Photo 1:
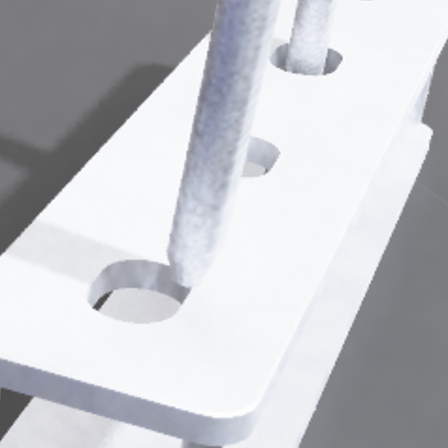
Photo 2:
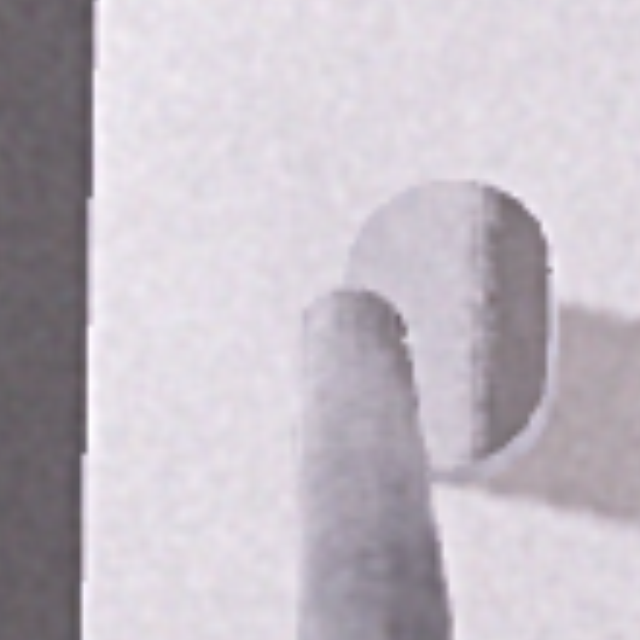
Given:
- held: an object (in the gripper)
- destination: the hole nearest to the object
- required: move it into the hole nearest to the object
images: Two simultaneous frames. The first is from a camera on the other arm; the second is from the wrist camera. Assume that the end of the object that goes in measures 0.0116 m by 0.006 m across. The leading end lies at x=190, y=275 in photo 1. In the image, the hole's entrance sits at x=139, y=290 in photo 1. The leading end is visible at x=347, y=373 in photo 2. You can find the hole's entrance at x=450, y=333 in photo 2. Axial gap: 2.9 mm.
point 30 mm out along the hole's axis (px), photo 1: x=172, y=67
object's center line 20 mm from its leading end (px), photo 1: x=222, y=127
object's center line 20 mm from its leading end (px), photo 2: x=356, y=472
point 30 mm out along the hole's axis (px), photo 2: x=504, y=454
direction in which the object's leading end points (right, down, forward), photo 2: [0.12, -0.21, 0.97]
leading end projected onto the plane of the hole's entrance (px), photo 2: x=344, y=362
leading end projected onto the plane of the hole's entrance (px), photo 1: x=186, y=295
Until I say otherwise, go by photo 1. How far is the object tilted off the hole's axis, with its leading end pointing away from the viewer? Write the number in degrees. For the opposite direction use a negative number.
-2
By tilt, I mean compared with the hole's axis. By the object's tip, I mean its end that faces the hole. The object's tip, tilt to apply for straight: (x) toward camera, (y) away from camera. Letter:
y
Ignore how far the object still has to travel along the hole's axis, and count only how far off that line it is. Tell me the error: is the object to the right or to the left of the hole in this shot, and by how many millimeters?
To the right, 6.1 millimeters
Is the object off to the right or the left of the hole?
It's off to the right.
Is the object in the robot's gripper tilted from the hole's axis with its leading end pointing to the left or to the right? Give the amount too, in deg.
left, 2°
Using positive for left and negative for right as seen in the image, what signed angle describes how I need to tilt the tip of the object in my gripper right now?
-2°
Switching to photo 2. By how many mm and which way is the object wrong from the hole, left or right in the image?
5.8 mm left
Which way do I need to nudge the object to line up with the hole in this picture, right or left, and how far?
Right, 5.8 mm
